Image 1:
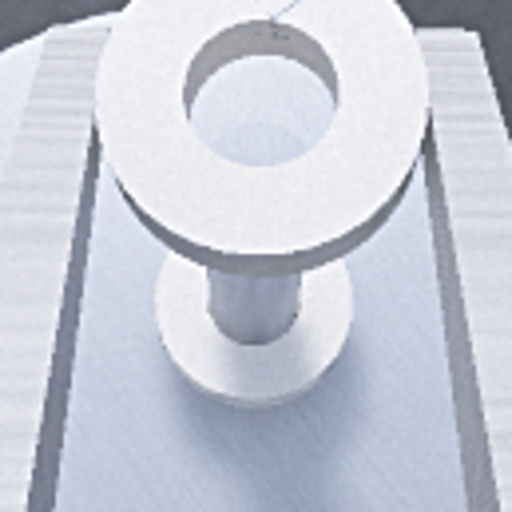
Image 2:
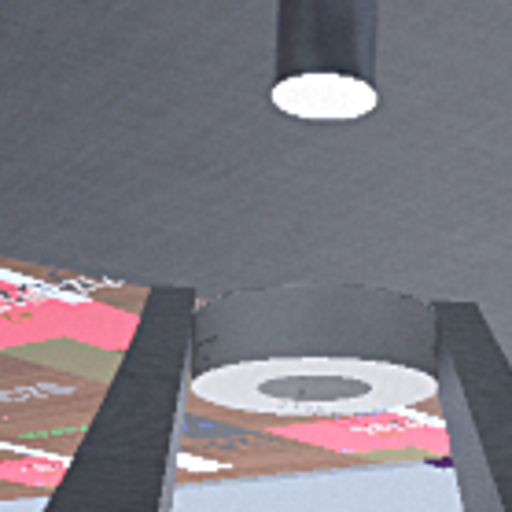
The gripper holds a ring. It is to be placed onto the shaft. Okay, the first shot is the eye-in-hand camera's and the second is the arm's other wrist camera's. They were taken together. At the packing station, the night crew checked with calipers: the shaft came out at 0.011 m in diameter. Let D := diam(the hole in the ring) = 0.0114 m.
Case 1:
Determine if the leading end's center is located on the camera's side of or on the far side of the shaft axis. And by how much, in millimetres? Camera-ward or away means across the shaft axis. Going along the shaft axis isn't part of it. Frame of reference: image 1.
camera's side, 3.6 mm
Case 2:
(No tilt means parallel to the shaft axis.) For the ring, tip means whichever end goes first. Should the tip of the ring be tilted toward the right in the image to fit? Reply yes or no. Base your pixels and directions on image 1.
no
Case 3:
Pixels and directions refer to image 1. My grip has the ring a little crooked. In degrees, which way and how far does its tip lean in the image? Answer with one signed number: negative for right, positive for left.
-2.2°
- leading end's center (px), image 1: (263, 124)
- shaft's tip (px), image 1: (257, 177)
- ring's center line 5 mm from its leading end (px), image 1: (261, 102)
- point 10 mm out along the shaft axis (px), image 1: (258, 143)
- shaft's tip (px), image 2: (324, 97)
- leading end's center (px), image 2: (314, 318)
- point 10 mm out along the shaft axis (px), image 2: (320, 184)
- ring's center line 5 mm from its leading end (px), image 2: (314, 367)
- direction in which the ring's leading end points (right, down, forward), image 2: [0.00, -0.96, 0.29]
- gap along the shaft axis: 25.7 mm
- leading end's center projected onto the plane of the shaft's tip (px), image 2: (323, 83)
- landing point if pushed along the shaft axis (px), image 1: (260, 214)
